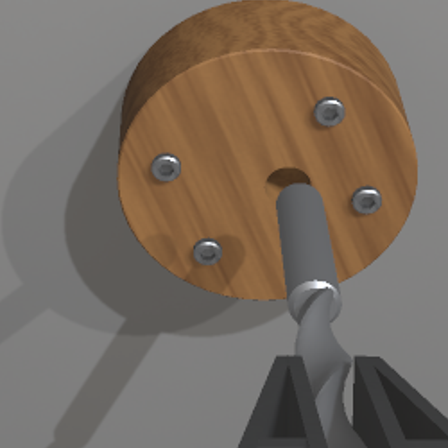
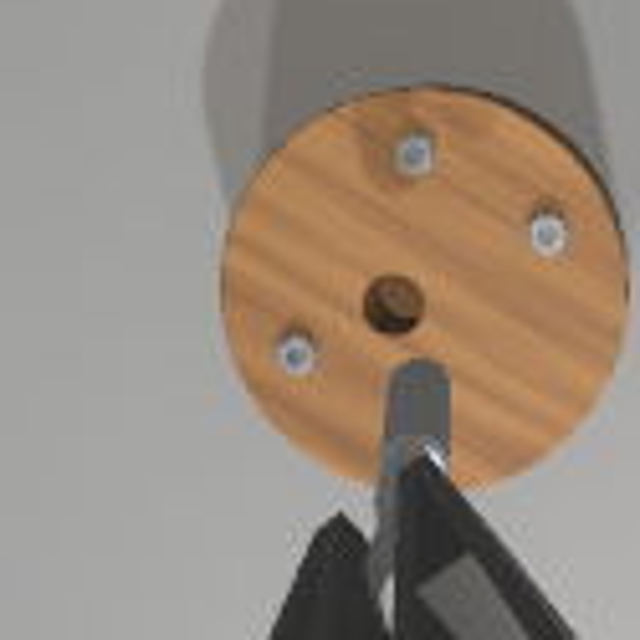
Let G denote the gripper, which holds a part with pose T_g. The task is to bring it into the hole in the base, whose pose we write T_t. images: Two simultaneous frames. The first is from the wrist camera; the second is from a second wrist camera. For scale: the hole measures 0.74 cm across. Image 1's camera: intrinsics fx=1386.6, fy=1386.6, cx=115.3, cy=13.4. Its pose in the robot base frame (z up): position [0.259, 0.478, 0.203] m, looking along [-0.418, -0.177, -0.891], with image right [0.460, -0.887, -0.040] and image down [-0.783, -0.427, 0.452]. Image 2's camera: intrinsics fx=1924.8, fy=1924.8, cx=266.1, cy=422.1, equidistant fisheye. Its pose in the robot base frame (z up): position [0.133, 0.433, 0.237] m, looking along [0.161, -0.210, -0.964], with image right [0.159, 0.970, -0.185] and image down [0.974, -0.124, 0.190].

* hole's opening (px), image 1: (288, 186)
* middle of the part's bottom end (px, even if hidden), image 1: (299, 202)
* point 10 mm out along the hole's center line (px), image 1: (292, 223)
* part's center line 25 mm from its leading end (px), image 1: (312, 290)
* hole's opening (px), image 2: (393, 305)
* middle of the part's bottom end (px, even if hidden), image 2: (419, 387)
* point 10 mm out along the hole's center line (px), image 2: (382, 316)
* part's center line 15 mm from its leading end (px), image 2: (417, 427)
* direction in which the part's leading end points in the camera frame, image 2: [0.09, -0.29, 0.95]
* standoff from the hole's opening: 16.3 mm
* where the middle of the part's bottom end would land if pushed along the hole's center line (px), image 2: (435, 363)
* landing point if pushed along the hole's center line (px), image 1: (291, 142)

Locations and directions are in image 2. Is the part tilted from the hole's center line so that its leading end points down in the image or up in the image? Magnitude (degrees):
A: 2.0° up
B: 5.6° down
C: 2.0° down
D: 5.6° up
D

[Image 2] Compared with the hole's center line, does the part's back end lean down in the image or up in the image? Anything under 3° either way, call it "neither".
down

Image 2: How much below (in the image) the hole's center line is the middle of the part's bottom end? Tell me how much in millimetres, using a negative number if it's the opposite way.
6.6

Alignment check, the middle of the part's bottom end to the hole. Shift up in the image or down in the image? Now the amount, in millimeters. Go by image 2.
6.6 mm up
